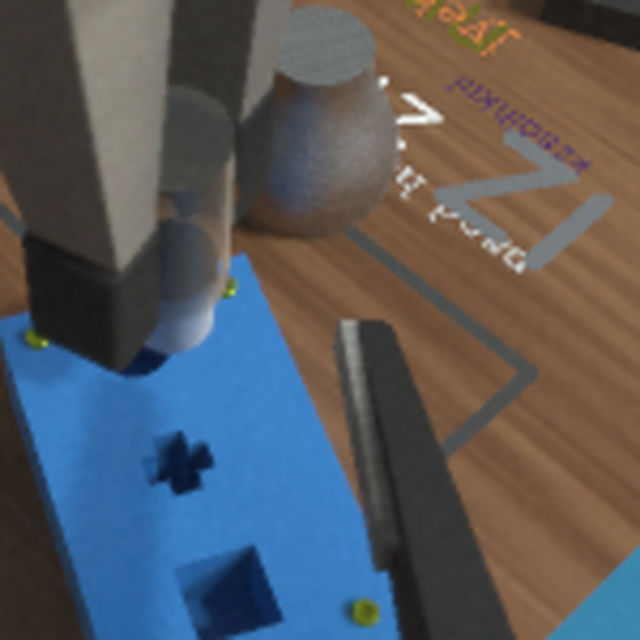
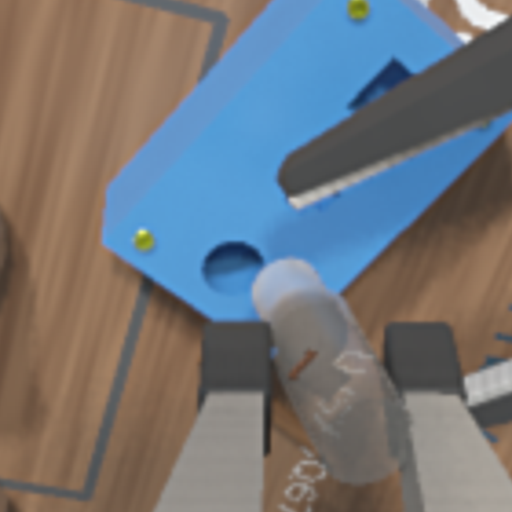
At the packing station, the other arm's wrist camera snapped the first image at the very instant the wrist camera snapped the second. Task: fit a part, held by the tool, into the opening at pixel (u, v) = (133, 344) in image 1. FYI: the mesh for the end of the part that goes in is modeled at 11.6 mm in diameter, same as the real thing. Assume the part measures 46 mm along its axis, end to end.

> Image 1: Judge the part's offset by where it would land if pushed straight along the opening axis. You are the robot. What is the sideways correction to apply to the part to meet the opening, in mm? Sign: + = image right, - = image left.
-5.4 mm
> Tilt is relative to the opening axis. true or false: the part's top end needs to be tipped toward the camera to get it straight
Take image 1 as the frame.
false
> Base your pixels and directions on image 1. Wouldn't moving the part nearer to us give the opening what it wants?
No
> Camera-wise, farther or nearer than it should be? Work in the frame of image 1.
Nearer
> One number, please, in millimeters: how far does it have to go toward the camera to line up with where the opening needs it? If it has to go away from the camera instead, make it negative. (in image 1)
-12.0 mm
